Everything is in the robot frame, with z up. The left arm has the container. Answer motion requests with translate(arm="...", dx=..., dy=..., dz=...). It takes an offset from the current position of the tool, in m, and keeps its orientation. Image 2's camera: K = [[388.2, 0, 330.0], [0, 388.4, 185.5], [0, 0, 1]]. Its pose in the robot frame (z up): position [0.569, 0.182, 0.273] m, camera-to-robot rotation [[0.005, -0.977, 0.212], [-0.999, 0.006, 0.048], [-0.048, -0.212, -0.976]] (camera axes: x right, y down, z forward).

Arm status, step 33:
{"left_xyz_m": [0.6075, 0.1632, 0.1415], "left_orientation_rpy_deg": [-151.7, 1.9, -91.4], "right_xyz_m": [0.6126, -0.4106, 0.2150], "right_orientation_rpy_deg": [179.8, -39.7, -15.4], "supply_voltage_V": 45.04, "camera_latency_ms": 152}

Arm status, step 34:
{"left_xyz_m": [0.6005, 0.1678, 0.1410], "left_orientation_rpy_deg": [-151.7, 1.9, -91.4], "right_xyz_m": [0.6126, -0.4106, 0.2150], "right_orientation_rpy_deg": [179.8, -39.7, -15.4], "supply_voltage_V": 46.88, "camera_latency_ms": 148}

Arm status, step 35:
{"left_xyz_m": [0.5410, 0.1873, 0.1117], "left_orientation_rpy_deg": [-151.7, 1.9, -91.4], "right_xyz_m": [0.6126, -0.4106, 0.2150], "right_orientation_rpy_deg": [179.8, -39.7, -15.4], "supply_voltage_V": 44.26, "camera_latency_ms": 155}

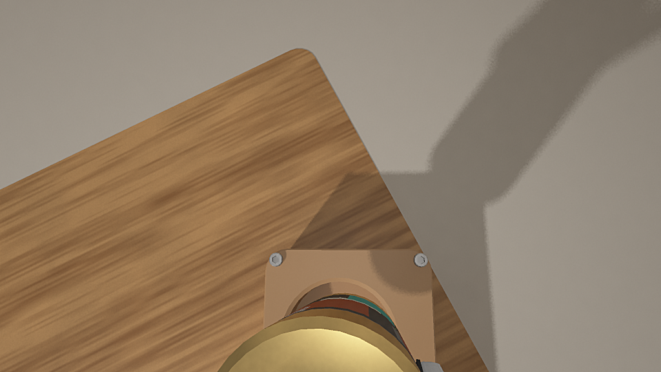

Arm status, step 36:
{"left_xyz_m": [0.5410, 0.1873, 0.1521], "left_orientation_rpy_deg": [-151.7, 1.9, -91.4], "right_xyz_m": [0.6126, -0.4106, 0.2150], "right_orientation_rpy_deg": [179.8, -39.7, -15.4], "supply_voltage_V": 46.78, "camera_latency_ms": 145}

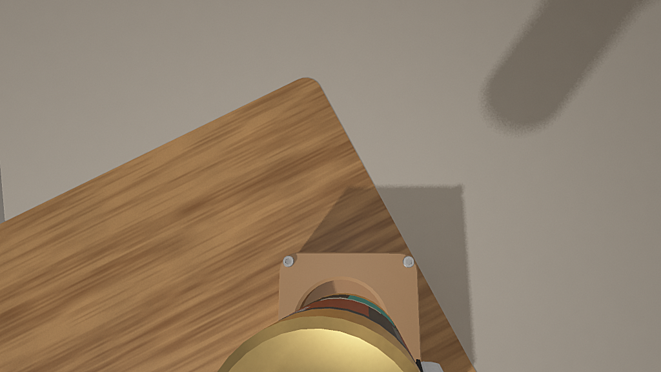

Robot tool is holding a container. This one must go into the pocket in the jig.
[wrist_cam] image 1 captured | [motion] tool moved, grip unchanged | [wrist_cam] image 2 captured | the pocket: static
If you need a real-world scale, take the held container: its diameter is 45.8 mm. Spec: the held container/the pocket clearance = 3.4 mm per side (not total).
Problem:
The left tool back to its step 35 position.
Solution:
translate(arm="left", dx=0.0000, dy=0.0000, dz=-0.0404)

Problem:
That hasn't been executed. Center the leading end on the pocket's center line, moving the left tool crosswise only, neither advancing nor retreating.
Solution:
translate(arm="left", dx=0.0000, dy=0.0030, dz=0.0000)
